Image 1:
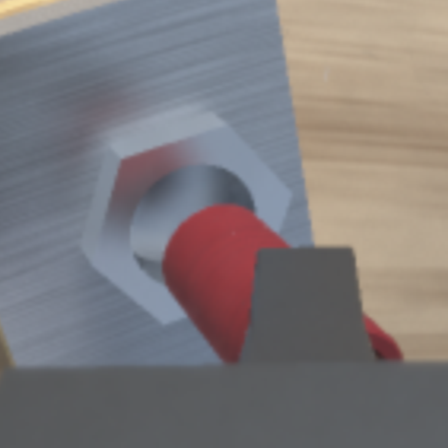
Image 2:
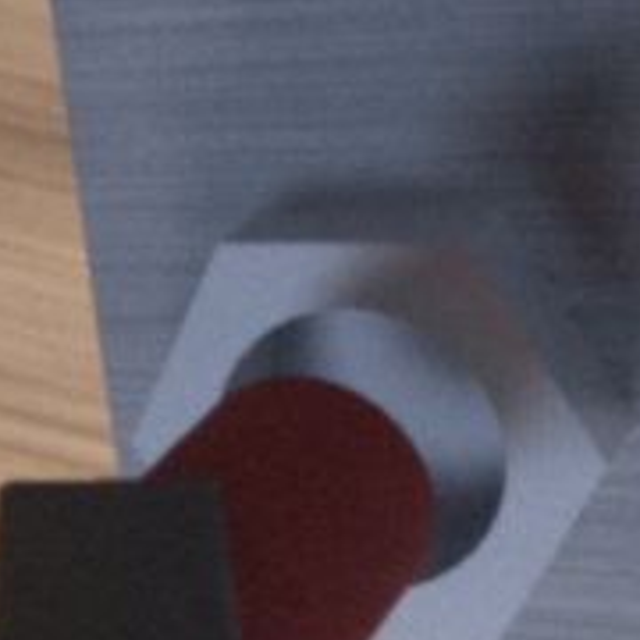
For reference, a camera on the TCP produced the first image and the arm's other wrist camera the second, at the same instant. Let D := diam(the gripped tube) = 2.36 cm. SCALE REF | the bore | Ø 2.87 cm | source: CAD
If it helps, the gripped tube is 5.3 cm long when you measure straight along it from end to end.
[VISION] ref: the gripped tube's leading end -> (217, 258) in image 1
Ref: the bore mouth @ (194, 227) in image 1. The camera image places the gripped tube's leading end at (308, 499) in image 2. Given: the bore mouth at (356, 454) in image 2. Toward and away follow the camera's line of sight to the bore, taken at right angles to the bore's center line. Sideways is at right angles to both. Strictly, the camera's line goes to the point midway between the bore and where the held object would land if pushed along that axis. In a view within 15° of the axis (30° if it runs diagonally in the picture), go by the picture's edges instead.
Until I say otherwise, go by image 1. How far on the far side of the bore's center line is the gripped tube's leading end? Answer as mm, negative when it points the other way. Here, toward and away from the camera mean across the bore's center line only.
1
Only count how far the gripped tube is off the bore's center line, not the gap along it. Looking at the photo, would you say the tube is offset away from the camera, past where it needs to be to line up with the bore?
Yes
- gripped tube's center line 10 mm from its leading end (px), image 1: (236, 279)
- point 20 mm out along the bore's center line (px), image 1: (229, 265)
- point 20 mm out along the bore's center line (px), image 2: (280, 546)
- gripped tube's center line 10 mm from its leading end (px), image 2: (266, 548)
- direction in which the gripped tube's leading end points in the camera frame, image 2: [0.44, -0.48, 0.76]
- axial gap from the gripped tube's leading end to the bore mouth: 13 mm
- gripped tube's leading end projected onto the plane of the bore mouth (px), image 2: (358, 440)
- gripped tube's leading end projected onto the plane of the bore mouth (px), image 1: (194, 234)
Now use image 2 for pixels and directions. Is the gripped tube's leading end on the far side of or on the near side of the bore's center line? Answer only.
near side
